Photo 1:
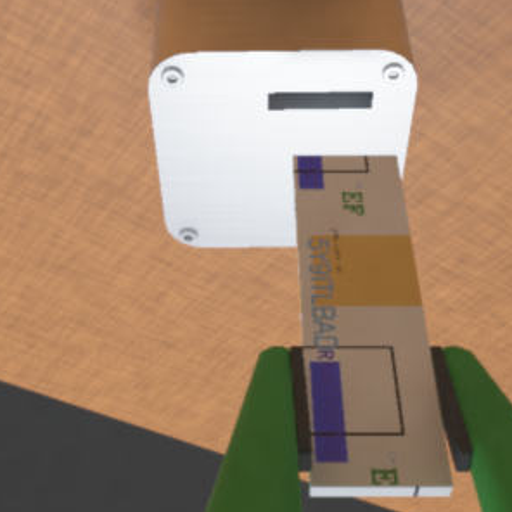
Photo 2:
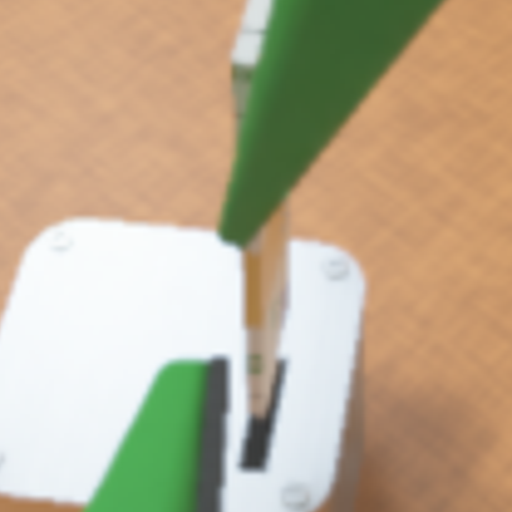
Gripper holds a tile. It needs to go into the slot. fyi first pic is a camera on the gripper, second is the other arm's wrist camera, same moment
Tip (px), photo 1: (344, 159)
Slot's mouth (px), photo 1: (319, 100)
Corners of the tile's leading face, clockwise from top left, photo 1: (292, 154), (396, 154), (395, 164), (291, 165)
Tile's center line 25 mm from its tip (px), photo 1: (354, 250)
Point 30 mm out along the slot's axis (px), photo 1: (328, 200)
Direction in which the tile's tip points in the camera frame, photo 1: [0.00, -0.75, 0.66]
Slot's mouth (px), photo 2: (263, 412)
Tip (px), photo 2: (268, 358)
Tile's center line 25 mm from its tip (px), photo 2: (266, 258)
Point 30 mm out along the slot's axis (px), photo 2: (252, 304)
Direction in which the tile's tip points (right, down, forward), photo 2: [-0.01, 0.63, 0.77]
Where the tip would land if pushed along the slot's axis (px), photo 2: (275, 432)
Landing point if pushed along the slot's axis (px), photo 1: (337, 90)
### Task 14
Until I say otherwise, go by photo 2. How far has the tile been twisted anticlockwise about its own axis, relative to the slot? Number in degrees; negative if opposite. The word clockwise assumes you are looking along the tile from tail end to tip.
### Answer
-1
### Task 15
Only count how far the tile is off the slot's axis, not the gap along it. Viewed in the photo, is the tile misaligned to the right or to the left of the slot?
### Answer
Right
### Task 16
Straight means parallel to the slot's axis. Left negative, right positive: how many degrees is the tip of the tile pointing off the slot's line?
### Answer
-2°
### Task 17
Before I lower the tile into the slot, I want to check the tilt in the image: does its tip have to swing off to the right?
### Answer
Yes
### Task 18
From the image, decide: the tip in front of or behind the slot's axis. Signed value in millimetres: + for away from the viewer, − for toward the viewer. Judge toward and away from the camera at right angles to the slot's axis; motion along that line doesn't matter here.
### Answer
-4.2
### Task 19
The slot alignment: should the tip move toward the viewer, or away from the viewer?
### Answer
Away
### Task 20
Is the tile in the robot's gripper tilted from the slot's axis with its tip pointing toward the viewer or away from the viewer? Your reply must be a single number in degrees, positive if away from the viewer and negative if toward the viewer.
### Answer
1
